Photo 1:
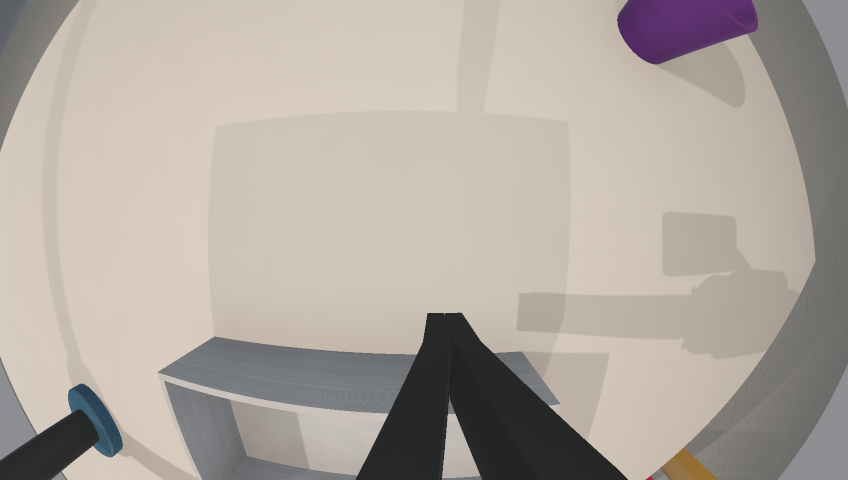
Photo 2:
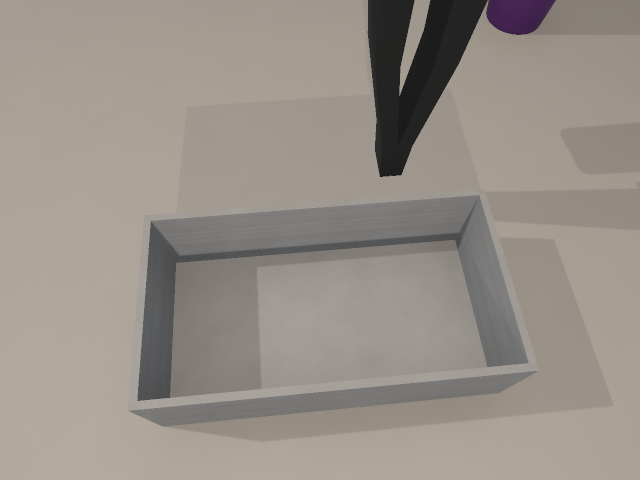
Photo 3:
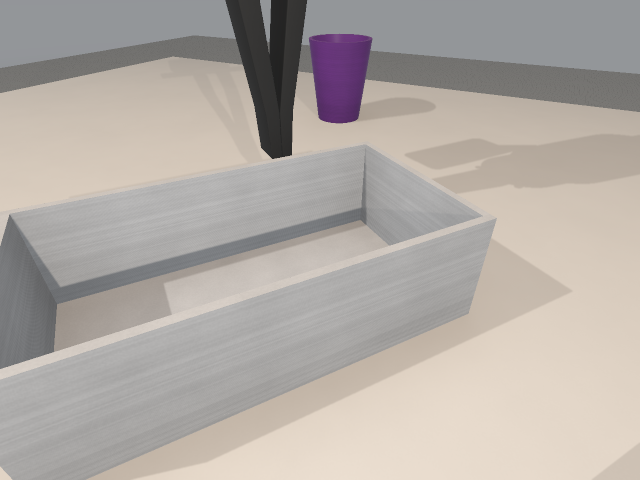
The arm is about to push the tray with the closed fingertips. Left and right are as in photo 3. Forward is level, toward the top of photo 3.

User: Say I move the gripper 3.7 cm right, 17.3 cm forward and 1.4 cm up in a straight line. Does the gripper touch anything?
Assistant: No
